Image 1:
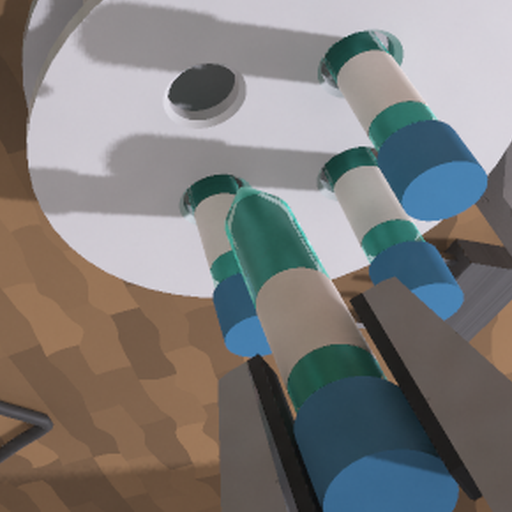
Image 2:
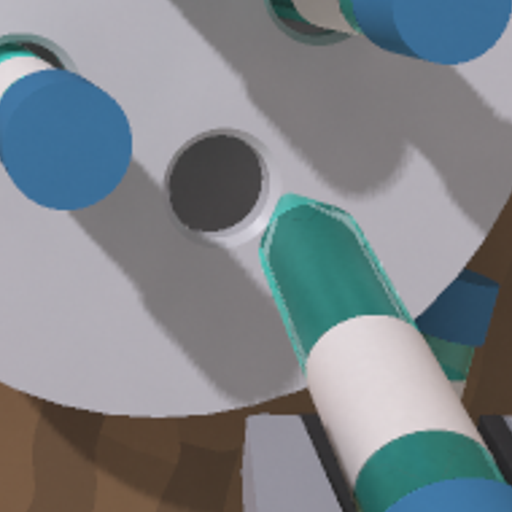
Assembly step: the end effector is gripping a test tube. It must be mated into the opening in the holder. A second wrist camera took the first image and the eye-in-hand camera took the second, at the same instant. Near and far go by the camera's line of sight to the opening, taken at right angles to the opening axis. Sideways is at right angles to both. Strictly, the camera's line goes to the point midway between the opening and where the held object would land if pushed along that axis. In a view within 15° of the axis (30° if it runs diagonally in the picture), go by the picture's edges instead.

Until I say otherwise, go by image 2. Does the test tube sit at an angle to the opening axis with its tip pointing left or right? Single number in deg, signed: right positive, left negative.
7
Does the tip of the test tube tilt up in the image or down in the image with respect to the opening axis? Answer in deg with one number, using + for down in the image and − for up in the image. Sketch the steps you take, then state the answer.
Tip at (289, 203)
30 mm back along its center line: (372, 376)
If it were straight, that would be at (423, 290)
The difference has a component of 90.0 px down in the image
At about 11.61 px/mm, that's 90.0 / 11.61 = 7.8 mm
Its rear end leans asin(7.8 / 30) = 15° that way, so its tip points up in the image
Answer: -15
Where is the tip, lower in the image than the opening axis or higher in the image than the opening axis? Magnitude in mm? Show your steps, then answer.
Tip at (289, 203), opening at (222, 188)
Gap along the axis ≈ 22.4 mm
Pushed straight in, it lands at (224, 161)
Its miss has a component of 26.9 px up in the image
Scale that way ≈ 7.72 px/mm
Offset = 26.9 / 7.72 = 3.5 mm
Answer: 3.5 mm higher
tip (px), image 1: (244, 193)
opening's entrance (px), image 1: (204, 96)
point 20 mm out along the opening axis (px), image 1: (232, 171)
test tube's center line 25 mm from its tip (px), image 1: (288, 284)
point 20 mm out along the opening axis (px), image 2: (278, 229)
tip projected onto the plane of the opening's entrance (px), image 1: (213, 108)
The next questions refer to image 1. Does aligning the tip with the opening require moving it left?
yes
